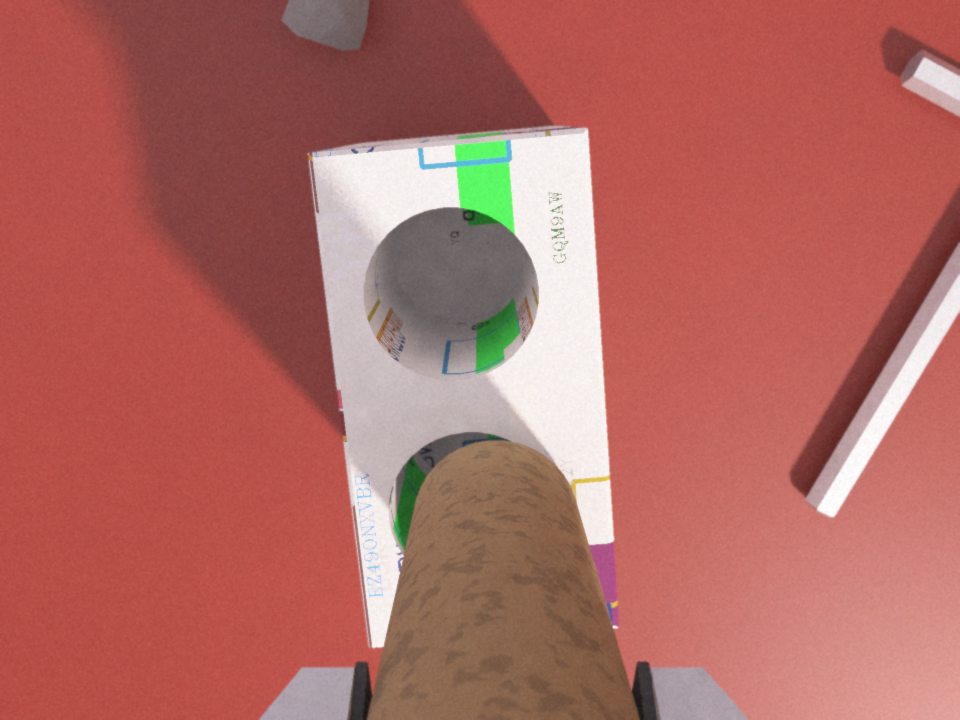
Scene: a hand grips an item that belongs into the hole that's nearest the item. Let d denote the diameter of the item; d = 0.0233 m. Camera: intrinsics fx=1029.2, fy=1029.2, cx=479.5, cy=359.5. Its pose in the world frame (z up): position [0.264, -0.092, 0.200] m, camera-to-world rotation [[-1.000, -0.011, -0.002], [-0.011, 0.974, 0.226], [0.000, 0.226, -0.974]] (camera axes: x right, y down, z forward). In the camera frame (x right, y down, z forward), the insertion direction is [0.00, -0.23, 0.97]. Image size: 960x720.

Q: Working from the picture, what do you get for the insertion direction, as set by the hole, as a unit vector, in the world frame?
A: [0.00, 0.00, -1.00]
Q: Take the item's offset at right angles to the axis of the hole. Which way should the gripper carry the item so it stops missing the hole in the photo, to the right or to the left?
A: It should carry it to the left.
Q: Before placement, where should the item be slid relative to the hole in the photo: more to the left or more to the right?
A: It should be slid more to the left.
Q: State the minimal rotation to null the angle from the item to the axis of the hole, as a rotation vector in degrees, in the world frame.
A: [-4, 0, 0]
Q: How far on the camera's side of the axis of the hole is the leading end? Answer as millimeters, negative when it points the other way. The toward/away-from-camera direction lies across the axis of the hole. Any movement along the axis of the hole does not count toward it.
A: 0
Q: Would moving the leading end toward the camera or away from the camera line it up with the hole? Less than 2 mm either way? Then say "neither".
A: neither
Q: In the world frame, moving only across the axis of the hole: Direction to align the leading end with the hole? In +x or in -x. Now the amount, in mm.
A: +x, 3 mm
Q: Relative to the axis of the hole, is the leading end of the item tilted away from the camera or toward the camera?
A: away
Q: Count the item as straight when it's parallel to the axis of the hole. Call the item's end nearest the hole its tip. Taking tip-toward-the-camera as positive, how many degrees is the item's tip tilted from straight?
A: -4 degrees
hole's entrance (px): (472, 512)
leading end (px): (496, 520)
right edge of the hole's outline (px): (555, 511)
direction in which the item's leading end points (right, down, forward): [0.01, -0.16, 0.99]
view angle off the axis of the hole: 21 degrees
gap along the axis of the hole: 2 mm
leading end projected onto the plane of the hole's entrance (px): (495, 514)
